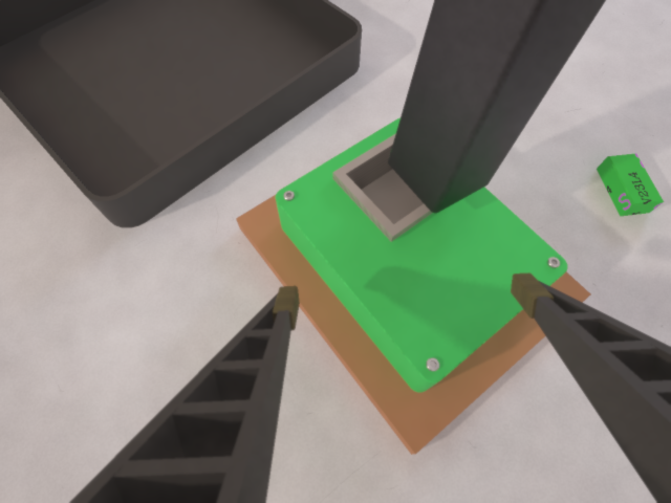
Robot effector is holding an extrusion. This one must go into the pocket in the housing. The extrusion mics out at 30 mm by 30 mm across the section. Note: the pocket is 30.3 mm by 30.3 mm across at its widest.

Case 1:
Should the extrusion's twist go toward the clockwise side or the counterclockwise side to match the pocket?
counterclockwise
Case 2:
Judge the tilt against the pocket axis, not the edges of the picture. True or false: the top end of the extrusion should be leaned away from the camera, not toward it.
False
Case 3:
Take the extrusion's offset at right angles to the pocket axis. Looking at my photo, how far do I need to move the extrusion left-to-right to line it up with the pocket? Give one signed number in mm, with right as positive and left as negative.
-15 mm
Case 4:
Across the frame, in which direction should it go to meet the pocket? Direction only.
left
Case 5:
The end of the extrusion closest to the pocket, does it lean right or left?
It leans left.
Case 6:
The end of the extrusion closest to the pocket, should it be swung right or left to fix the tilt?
It should be swung right.
